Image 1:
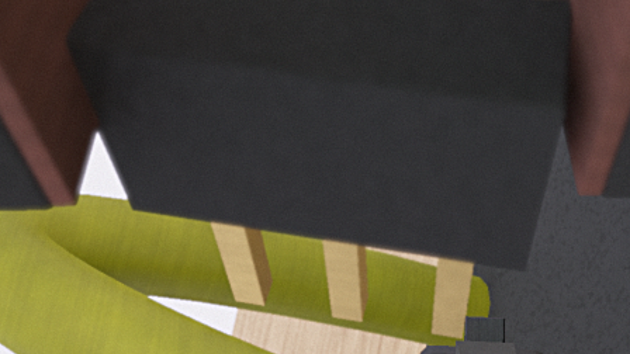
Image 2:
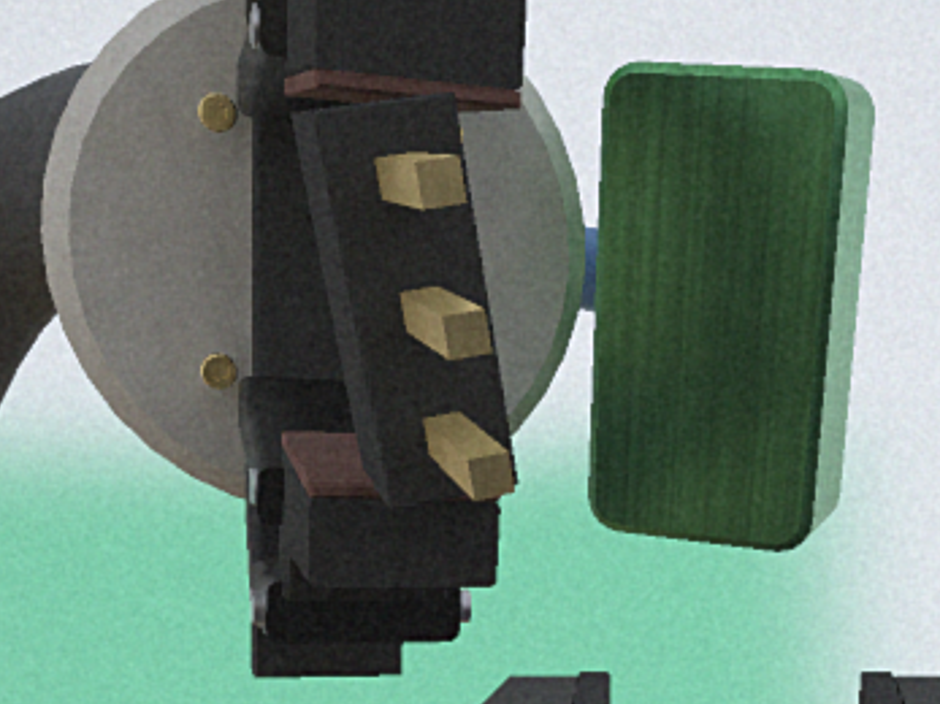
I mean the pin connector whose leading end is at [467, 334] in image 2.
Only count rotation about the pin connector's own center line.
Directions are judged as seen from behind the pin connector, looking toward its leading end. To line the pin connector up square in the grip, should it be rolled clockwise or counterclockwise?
counterclockwise

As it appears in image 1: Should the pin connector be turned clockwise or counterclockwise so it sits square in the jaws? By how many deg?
counterclockwise, 13 deg

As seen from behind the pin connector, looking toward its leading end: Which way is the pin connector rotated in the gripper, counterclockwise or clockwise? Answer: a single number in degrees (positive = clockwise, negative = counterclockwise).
13

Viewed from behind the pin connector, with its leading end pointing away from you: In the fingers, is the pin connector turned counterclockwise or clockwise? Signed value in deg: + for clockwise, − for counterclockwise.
13
